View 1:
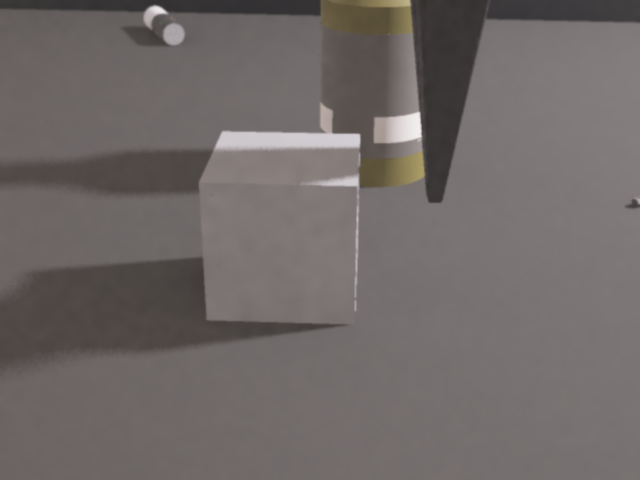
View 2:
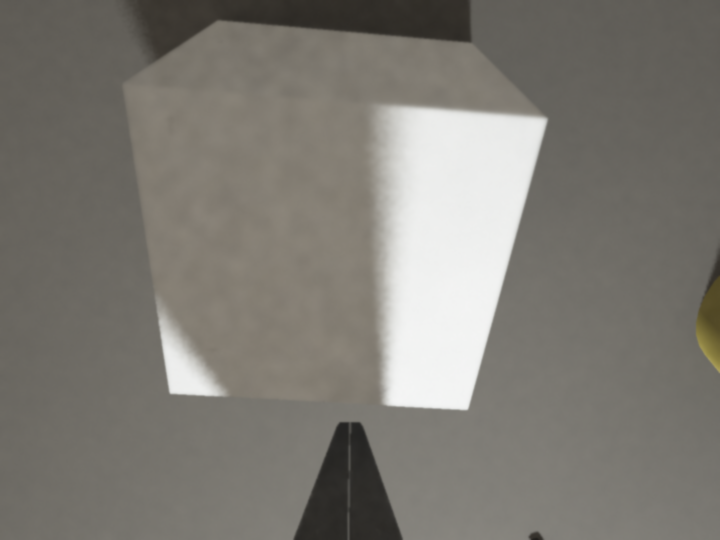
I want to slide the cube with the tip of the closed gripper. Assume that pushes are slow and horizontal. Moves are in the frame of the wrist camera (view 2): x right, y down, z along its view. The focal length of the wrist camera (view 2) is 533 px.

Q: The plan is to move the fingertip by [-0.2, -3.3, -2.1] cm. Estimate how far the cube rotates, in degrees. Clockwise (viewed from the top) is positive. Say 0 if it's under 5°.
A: 0
